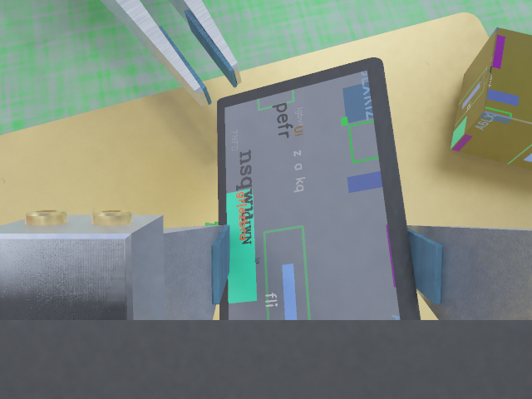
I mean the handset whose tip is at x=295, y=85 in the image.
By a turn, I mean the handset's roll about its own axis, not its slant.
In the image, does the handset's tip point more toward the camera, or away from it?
Away

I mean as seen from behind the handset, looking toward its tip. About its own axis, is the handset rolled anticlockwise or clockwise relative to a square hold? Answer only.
Anticlockwise

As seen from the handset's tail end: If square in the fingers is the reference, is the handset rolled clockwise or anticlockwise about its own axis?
Anticlockwise

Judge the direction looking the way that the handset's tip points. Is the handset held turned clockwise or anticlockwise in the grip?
Anticlockwise
